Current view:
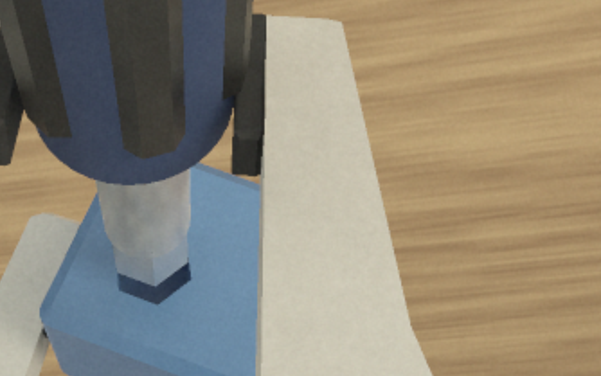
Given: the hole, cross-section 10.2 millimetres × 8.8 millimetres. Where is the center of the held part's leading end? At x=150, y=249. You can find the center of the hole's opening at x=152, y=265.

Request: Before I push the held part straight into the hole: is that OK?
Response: Yes. It's lined up and straight, so guide it straight in.
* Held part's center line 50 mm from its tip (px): x=126, y=26
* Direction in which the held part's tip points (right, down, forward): [-0.10, 0.50, 0.86]
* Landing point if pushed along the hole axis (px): x=152, y=267
